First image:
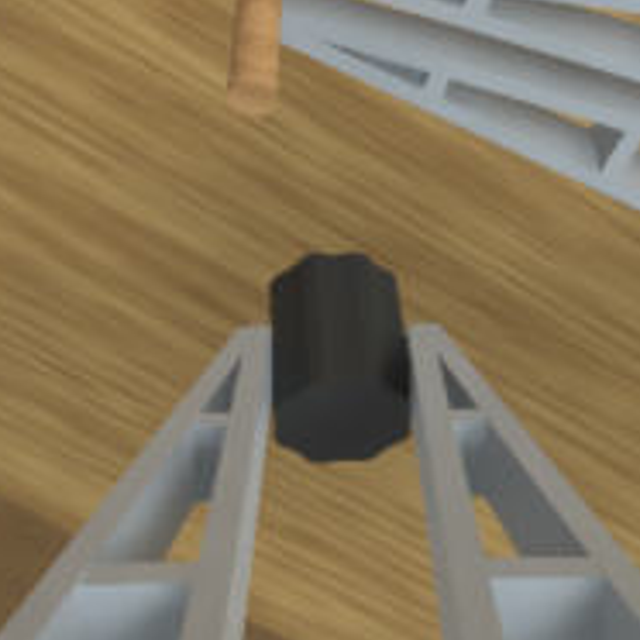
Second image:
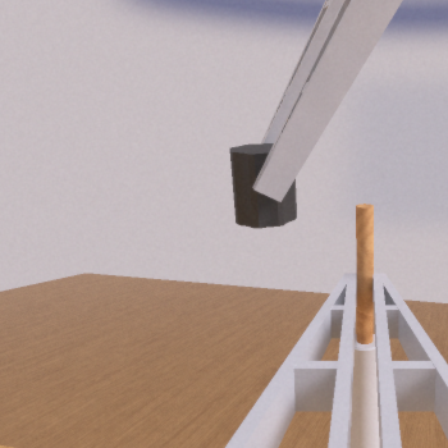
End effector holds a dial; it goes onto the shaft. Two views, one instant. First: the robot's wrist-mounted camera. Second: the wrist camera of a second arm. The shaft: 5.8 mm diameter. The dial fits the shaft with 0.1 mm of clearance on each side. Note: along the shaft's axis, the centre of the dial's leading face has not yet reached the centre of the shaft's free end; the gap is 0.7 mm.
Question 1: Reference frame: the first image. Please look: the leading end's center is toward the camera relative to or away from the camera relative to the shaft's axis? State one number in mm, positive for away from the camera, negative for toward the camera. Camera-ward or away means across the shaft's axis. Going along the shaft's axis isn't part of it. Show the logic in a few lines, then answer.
The first image: leading end at (332, 294), shaft at (251, 98)
The second image: leading end at (266, 218), shaft at (364, 205)
Let g be the gap along the axis, d the offset away from the first image's camera, and s the offset to the right in the first image
s ≈ 10.7 mm
In the first image it looks 24.9 mm out along the axis: 0.63 g + 0.78 d - 0.05 s = 24.9
In the second image it looks -3.6 mm out along the axis: 0.97 g - 0.06 d - 0.22 s = -3.6
Solving: g = 0.7 mm, d = 32.0 mm
=> 32.0

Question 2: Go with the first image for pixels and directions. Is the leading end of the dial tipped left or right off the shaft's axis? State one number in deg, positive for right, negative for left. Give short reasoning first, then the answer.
Leading end at (332, 294)
20 mm back along its center line: (343, 422)
If it were straight, that would be at (333, 420)
The difference has a component of 10.8 px right
At about 8.38 px/mm, that's 10.8 / 8.38 = 1.3 mm
Its rear end leans asin(1.3 / 20) = 4° that way, so its leading end points left
=> -4
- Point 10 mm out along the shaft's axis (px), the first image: (247, 155)
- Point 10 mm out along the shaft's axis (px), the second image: (364, 175)
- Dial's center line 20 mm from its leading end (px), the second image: (261, 148)
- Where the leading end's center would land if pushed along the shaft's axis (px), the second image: (266, 220)
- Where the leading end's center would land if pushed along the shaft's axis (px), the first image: (332, 289)
